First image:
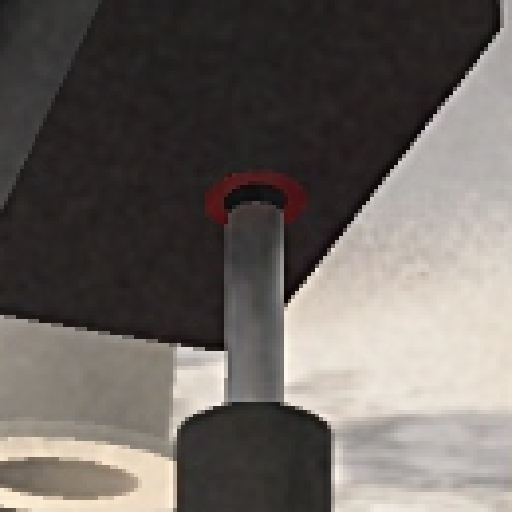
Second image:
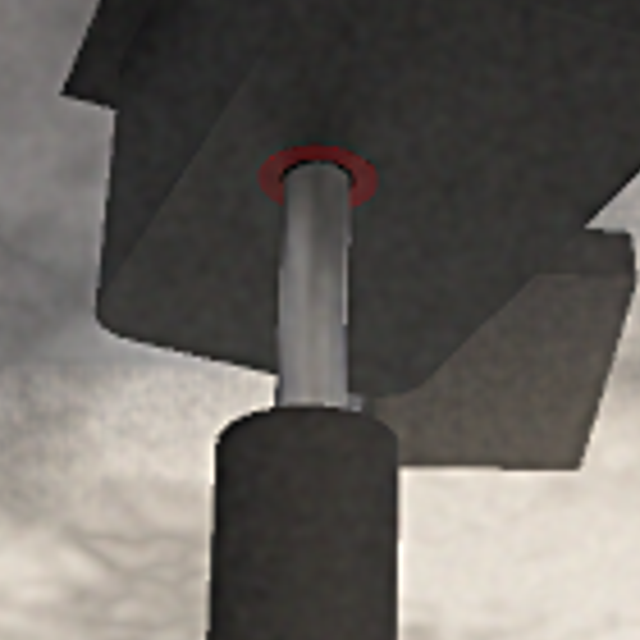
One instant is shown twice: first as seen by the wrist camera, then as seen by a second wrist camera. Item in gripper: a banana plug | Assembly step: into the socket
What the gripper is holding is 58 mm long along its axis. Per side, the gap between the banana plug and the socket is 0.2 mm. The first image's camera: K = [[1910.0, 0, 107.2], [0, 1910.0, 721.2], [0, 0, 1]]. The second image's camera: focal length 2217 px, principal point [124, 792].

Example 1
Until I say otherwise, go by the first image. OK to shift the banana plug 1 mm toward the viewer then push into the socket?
No. Tilt the banana plug's rear end 2 degrees to the right, pivoting on its tip. Then make that move, and push it straight in.
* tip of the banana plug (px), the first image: [255, 210]
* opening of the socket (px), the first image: [255, 201]
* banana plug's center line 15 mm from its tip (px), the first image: [254, 399]
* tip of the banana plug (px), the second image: [317, 174]
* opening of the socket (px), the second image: [317, 179]
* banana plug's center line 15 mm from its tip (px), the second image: [309, 400]
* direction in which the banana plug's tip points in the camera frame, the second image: [0.05, -0.95, 0.29]
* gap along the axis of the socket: 0 mm
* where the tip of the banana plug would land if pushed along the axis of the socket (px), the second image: [317, 171]
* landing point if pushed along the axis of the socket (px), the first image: [255, 208]
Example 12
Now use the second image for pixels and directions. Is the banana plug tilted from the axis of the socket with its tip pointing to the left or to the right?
left
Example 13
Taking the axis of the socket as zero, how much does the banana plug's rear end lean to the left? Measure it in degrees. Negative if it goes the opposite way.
-2
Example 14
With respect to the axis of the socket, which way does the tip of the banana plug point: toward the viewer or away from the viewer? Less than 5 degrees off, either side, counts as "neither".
neither
